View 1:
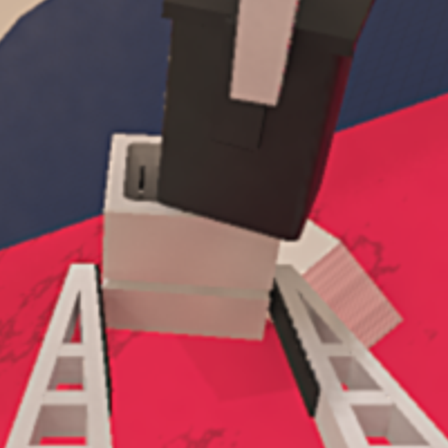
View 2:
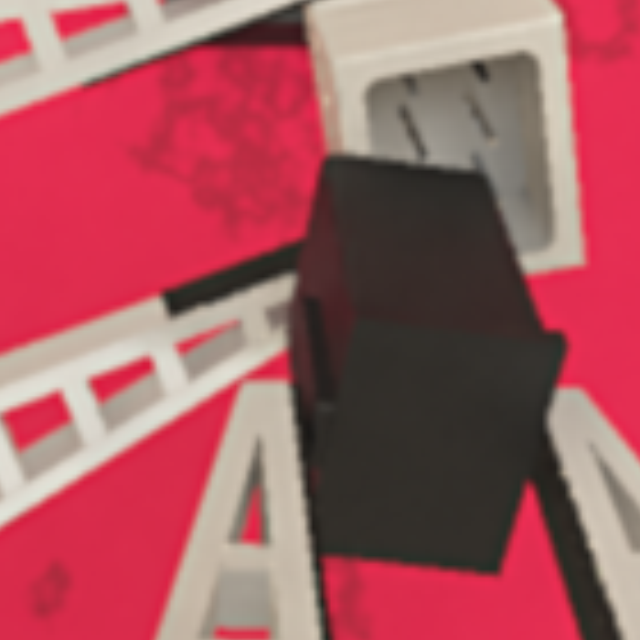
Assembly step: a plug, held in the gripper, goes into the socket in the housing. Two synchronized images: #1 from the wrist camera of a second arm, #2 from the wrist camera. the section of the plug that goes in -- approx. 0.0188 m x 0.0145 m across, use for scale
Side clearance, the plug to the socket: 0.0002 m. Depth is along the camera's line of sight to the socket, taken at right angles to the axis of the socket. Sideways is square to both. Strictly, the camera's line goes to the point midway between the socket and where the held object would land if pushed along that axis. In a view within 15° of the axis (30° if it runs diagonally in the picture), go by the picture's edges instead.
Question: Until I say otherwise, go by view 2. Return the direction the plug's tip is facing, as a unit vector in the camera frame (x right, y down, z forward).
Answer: [0.01, -0.47, 0.88]
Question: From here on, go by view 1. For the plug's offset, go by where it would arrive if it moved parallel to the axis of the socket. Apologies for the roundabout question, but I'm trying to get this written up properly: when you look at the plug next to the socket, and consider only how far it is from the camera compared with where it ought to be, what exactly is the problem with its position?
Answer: It's too close to the camera
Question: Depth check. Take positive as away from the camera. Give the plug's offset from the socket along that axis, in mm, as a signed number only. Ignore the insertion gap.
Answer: -7
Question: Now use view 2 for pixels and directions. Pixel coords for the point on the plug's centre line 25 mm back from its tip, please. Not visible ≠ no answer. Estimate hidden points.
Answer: [423, 425]
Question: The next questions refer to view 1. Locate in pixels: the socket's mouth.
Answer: [192, 173]
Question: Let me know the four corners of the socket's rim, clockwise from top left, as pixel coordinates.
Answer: [127, 141], [258, 148], [265, 209], [121, 200]
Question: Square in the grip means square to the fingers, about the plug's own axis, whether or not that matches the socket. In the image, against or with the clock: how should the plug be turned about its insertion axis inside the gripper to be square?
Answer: against the clock
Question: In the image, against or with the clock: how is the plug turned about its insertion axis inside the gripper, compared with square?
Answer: with the clock
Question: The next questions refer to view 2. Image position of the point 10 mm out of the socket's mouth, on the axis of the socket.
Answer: [487, 219]
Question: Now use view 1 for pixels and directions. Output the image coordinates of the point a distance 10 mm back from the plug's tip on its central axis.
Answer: [249, 129]
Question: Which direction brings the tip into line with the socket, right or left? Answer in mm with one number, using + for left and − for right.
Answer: 6
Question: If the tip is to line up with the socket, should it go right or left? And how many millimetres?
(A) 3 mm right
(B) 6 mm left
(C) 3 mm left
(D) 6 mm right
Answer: B
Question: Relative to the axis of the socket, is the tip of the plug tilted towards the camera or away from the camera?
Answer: away
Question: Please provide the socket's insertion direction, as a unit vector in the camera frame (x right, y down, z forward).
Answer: [0.02, 0.80, 0.60]
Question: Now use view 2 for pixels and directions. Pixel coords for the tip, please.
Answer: [384, 258]
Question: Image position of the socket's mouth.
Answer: [462, 167]
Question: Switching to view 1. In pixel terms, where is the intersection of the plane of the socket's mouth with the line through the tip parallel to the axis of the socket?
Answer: [236, 209]
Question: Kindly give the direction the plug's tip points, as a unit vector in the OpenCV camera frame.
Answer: [0.01, 0.77, 0.64]
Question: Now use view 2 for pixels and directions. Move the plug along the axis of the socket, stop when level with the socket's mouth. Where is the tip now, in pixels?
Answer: [379, 242]
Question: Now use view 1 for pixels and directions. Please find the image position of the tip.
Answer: [239, 192]
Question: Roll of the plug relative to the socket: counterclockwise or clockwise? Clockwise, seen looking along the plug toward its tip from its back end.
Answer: clockwise
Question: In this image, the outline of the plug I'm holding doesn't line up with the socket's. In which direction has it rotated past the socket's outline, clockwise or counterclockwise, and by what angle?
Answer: Clockwise, 19.1°.
